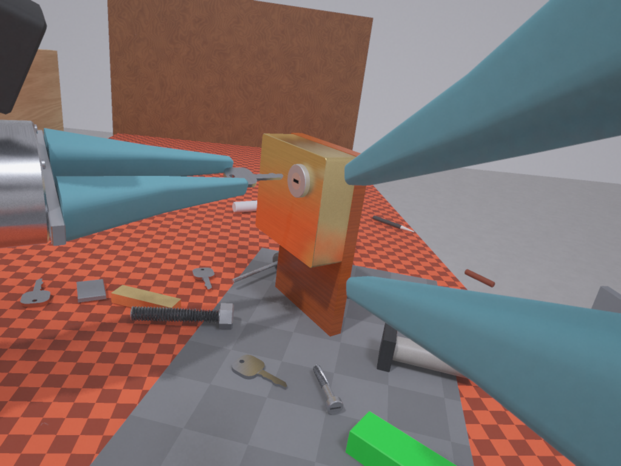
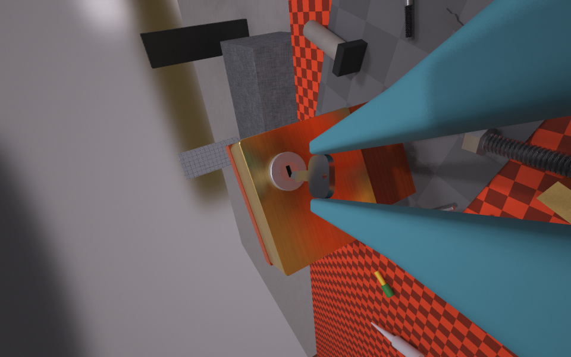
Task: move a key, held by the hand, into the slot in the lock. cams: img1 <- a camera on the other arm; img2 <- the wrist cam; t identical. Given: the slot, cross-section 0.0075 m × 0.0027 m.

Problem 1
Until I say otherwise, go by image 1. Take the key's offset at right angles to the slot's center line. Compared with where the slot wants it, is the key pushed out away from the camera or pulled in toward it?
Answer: Pushed out
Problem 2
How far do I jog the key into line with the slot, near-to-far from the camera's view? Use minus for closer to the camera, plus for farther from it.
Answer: -1.7 mm
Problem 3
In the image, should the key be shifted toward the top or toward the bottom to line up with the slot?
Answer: Toward the bottom
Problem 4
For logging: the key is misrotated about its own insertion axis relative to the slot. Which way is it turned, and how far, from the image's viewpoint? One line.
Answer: clockwise 19 degrees
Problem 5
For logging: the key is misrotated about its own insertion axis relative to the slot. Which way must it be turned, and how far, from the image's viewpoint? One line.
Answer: counterclockwise 19 degrees
